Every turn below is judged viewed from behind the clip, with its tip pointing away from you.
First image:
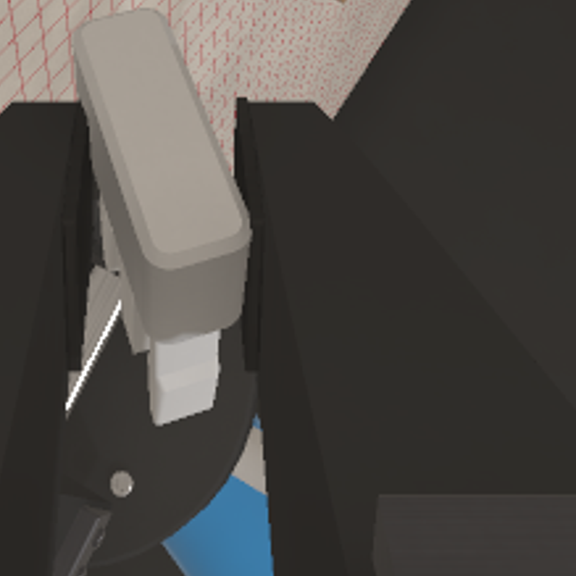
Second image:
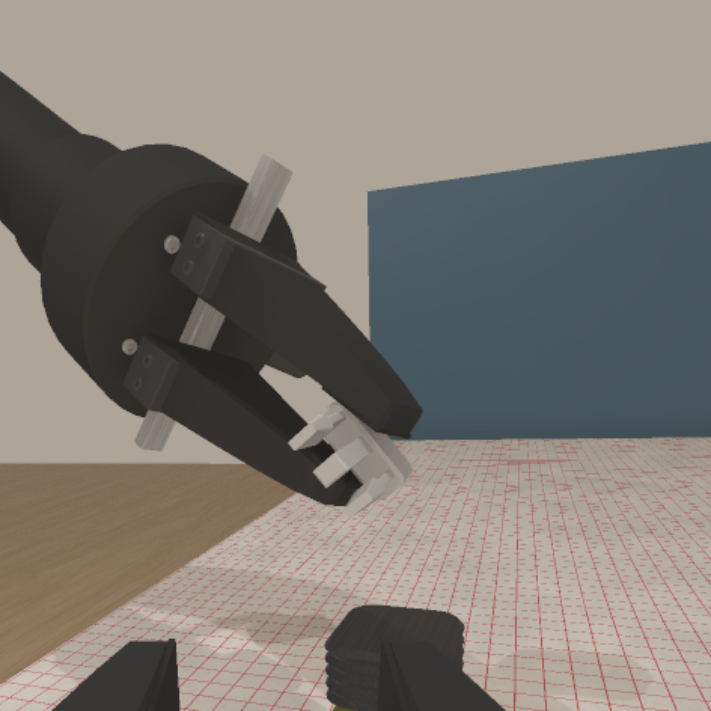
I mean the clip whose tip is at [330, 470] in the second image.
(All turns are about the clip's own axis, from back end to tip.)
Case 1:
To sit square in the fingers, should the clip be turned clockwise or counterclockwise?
Clockwise
